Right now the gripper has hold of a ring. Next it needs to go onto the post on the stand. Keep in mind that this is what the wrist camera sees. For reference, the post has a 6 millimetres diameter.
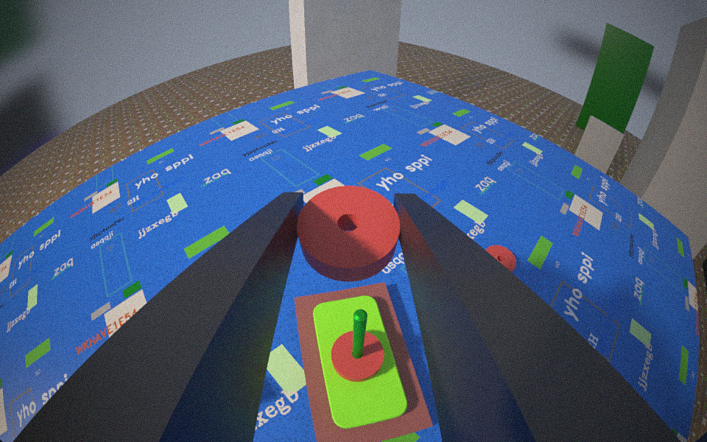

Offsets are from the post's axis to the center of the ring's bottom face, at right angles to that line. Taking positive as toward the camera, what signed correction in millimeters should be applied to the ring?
+4.6 mm
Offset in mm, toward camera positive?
-4.6 mm
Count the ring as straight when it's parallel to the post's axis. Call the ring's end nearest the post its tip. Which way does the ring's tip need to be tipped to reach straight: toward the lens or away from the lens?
Toward the lens, by 8°.
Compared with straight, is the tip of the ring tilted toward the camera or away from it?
The tip is tilted 8° away from the camera.
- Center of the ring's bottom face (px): [348, 238]
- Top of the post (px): [360, 313]
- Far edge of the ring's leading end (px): [350, 203]
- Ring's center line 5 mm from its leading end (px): [348, 229]
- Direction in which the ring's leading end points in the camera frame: [-0.01, 0.62, 0.79]
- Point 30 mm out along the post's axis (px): [363, 274]
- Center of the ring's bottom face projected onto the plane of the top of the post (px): [348, 304]
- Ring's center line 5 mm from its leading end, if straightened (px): [348, 228]
